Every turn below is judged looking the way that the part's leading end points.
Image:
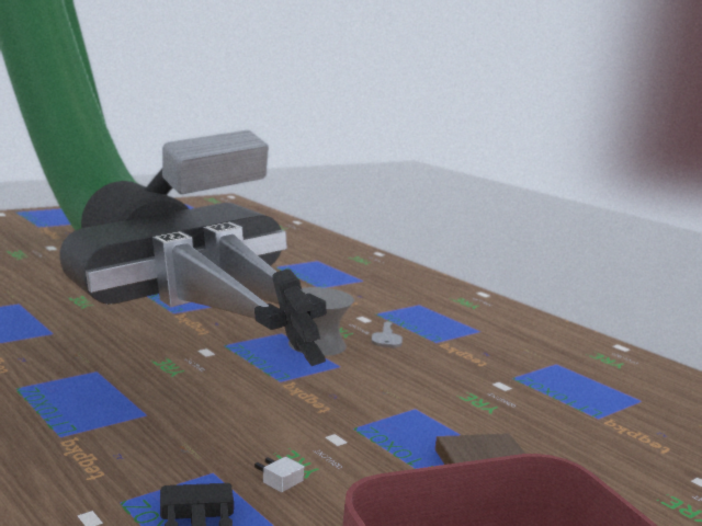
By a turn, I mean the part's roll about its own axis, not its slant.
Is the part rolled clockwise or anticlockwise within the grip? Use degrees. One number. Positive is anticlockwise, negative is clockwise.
-9
